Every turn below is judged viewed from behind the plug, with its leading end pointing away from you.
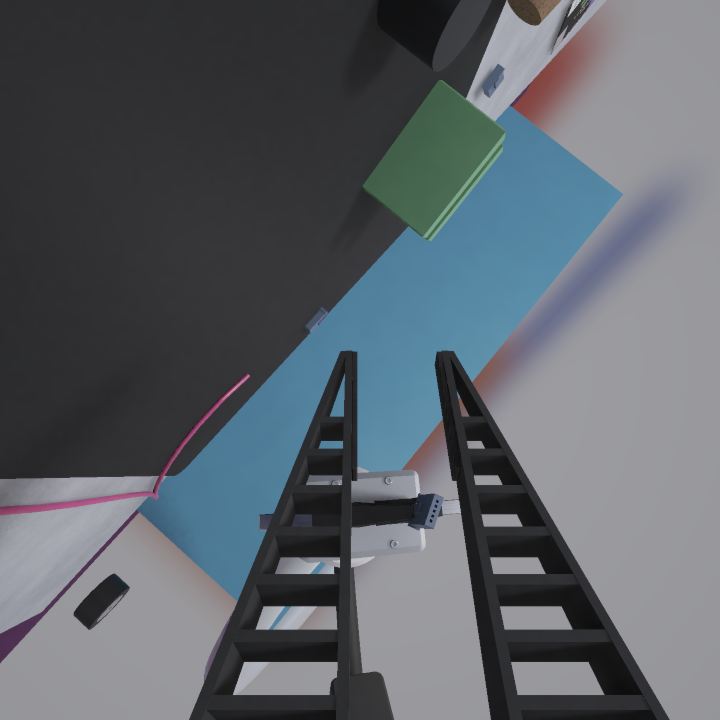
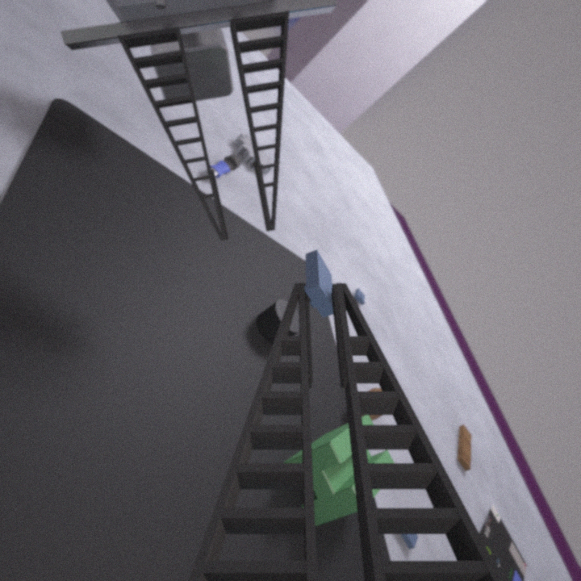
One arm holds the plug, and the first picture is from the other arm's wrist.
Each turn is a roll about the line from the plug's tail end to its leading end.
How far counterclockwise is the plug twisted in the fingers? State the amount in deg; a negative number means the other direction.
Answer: +26.5
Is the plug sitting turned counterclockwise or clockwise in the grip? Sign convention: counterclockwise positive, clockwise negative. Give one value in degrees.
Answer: +26.5
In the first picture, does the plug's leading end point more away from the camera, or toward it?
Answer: Toward
